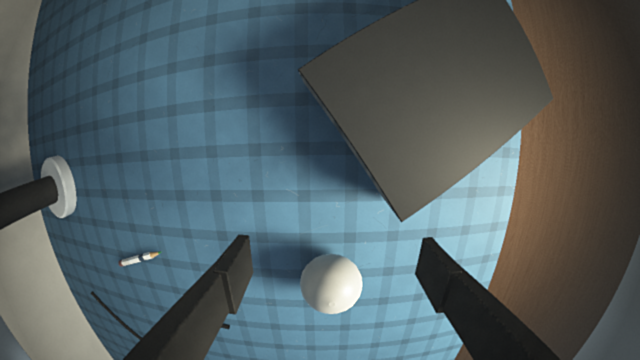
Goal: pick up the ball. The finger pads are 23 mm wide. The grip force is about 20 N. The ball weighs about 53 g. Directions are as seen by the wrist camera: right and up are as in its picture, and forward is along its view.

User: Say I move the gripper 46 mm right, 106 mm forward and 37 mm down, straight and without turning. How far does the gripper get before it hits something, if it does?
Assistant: About 75 mm

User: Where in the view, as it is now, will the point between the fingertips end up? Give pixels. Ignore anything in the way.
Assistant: (374, 258)

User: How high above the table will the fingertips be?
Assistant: -5 mm

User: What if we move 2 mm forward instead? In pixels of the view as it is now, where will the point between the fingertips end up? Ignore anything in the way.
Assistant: (336, 257)

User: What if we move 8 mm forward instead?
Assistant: (336, 254)

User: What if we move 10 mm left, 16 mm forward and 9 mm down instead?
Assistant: (318, 264)

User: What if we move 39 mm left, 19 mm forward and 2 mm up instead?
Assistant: (272, 246)

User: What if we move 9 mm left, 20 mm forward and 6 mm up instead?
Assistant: (320, 240)

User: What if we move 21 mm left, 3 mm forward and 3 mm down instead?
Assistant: (298, 263)

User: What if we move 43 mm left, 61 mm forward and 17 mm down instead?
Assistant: (278, 254)
